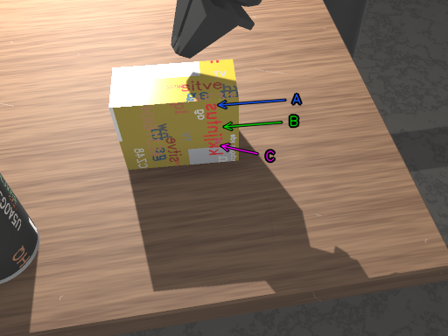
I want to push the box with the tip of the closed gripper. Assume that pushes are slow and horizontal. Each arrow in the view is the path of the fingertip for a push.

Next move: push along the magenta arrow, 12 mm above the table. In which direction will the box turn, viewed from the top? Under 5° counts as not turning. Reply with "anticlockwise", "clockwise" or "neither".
neither
